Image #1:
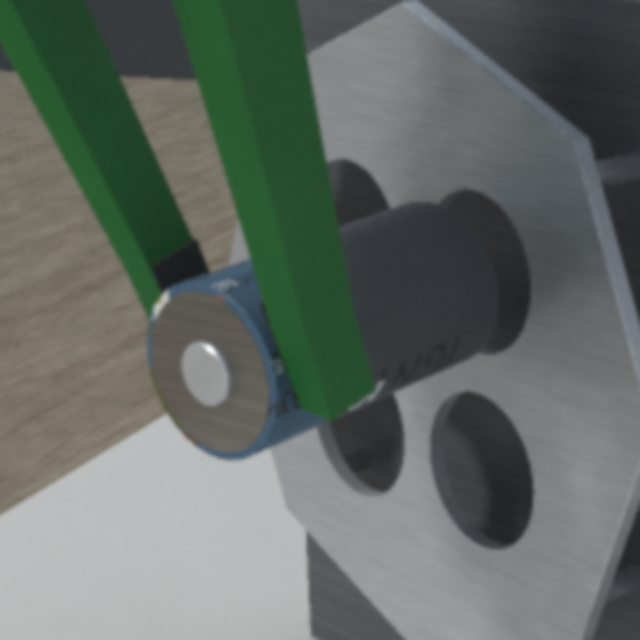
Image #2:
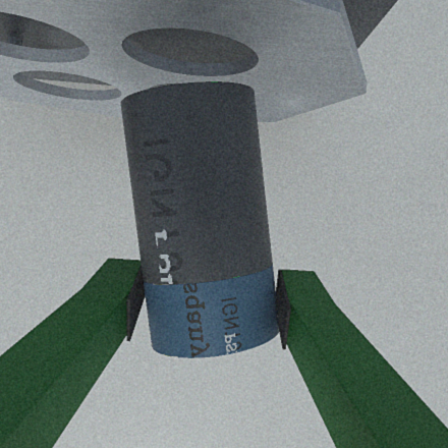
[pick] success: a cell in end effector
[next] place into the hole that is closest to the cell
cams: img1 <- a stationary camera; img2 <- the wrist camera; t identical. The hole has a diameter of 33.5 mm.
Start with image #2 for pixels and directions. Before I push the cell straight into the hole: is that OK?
Not yet. Swing the cell's rear end 10.7° left and 2.2° to the near side, pivoting on its tip. Then slide it straight in.
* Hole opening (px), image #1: (475, 272)
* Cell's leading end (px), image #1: (435, 282)
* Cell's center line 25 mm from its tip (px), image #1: (348, 317)
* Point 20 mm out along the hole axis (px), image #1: (396, 290)
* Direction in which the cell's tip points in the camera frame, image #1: [0.63, -0.29, 0.72]
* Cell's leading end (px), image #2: (188, 97)
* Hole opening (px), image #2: (191, 55)
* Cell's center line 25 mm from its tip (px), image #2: (200, 197)
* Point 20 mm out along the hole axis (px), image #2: (185, 136)
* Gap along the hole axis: 10.3 mm
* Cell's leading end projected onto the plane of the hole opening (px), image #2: (191, 55)
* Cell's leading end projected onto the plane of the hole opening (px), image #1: (475, 272)
